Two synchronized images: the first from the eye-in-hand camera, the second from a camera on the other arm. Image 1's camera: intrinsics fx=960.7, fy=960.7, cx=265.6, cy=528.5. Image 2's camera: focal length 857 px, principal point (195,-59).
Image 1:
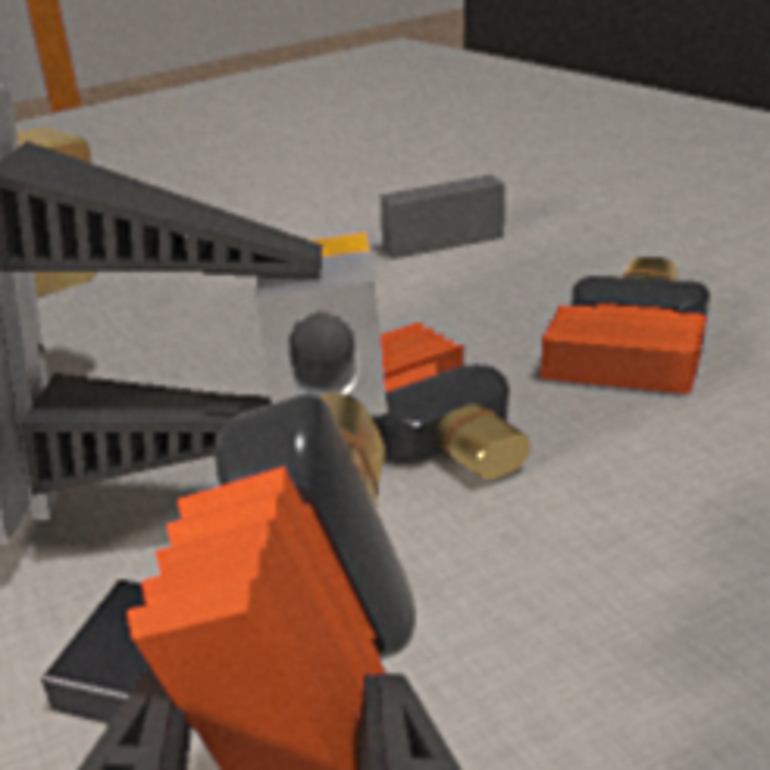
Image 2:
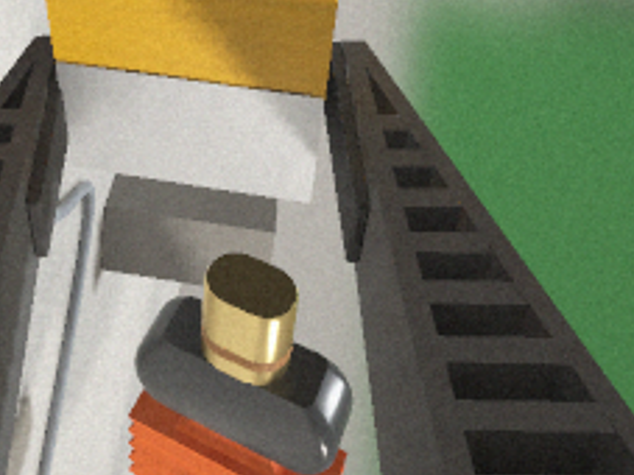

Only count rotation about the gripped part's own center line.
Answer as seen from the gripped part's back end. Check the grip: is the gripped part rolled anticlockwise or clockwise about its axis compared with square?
Anticlockwise
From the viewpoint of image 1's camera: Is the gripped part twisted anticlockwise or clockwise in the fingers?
Anticlockwise
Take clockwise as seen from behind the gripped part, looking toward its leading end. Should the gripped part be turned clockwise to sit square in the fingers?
Yes
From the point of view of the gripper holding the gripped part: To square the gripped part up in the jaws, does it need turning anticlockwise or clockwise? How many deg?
26.0° clockwise
